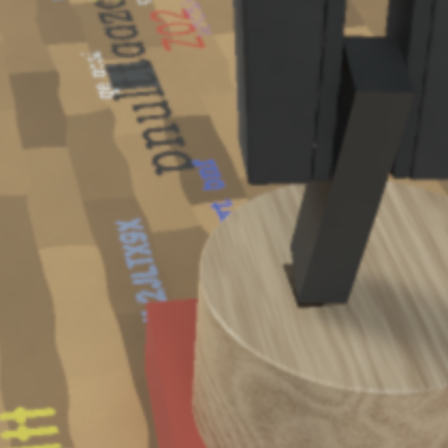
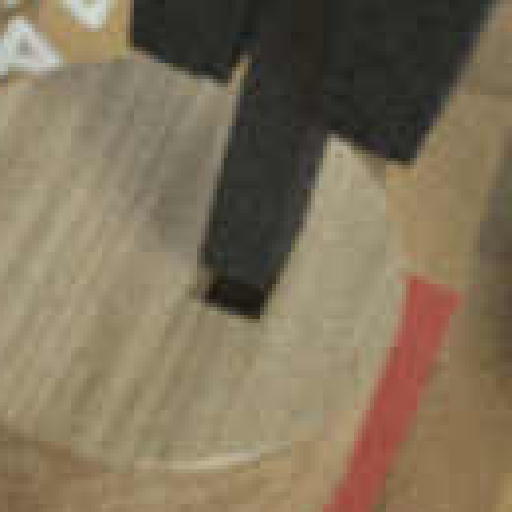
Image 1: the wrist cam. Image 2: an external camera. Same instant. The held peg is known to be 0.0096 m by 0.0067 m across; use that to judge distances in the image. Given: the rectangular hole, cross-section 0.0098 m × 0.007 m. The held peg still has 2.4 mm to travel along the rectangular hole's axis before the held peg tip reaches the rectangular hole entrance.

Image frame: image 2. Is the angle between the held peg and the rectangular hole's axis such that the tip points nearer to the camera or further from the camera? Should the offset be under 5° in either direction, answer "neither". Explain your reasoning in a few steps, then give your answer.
Tip at [249, 249]
20 mm back along its center line: [296, 73]
If it were straight, that would be at [287, 109]
The difference has a component of 42.1 px further from the camera
At about 8.83 px/mm, that's 42.1 / 8.83 = 4.8 mm
Its top leans asin(4.8 / 20) = 14° that way, so its tip points nearer to the camera
=> Nearer
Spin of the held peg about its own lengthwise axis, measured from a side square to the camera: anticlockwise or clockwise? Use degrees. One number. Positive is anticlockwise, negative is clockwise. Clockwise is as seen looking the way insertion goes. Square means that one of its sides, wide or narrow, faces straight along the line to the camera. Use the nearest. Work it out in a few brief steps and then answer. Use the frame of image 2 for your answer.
Across its tip, its midline runs from [216, 236] to [282, 262]
Square to the camera, that would run from [213, 240] to [284, 257]
So it's rolled about 13° clockwise
=> -13
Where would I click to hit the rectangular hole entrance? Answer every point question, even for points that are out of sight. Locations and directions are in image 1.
[314, 283]
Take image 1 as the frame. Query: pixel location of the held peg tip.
[318, 274]
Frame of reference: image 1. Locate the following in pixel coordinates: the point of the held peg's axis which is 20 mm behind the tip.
[348, 170]
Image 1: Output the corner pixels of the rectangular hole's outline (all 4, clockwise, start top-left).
[281, 264], [329, 259], [348, 304], [298, 308]
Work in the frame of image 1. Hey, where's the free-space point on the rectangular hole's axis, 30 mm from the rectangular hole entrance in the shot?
[335, 88]
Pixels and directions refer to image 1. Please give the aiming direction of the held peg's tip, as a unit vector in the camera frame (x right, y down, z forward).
[0.00, 0.73, 0.68]
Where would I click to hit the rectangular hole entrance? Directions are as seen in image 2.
[241, 272]
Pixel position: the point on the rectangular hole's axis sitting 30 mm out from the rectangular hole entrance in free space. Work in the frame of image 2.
[300, 59]
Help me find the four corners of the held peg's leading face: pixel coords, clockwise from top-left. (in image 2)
[235, 209], [301, 235], [262, 290], [195, 263]
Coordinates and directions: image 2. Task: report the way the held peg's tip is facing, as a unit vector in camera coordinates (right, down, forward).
[-0.06, 0.67, 0.74]
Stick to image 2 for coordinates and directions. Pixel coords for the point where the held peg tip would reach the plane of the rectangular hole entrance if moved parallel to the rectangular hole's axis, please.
[244, 264]
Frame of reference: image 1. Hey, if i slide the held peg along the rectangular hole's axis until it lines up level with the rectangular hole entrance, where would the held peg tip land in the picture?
[316, 288]
